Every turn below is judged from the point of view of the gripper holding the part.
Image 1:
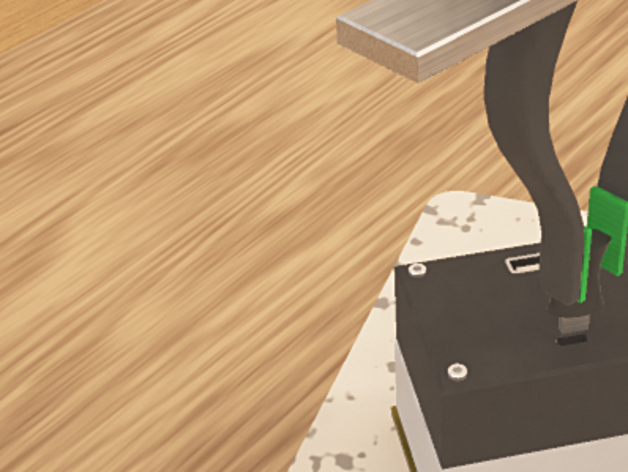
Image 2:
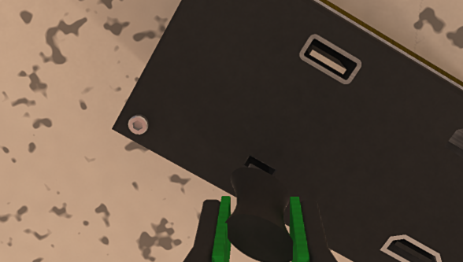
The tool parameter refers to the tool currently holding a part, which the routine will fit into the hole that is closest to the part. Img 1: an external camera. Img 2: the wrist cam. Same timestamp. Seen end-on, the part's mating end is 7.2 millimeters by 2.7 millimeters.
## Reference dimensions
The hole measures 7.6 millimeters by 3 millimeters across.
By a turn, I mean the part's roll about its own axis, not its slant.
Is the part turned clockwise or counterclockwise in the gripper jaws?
Clockwise
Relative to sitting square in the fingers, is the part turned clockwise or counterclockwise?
Clockwise
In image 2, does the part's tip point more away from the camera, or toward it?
Away
